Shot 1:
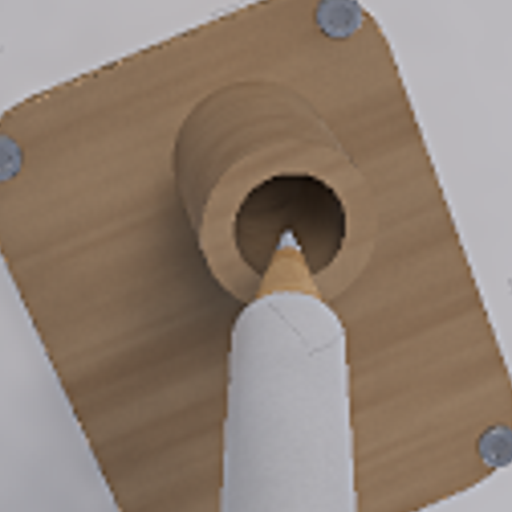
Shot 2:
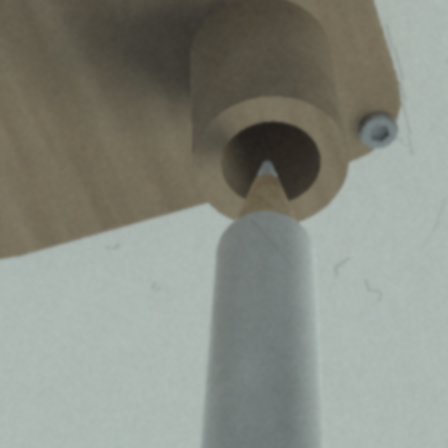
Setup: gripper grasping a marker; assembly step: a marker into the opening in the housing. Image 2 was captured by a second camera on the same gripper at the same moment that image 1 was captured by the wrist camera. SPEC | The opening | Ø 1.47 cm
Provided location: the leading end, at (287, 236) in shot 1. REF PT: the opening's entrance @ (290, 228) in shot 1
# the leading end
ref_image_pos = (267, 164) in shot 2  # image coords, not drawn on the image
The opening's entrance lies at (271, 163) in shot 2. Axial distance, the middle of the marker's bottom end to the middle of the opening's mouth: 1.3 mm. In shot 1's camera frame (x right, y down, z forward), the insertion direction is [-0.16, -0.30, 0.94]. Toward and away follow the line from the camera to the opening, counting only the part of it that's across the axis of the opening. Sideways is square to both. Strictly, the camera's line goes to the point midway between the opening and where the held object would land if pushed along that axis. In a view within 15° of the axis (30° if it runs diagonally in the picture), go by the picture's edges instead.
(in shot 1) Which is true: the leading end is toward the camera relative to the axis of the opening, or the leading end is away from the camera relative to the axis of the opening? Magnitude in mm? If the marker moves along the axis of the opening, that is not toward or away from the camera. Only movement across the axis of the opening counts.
0 mm

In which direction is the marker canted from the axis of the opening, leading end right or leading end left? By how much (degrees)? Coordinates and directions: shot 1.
Right, 11°

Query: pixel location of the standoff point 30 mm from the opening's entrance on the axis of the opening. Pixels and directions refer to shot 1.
(337, 314)

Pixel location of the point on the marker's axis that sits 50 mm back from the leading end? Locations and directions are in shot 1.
(288, 429)

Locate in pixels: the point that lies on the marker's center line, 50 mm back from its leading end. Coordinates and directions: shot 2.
(264, 330)

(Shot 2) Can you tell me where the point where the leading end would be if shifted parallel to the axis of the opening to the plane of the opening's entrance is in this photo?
(266, 160)

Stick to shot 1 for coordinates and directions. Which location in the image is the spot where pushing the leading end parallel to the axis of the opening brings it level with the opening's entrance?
(286, 233)
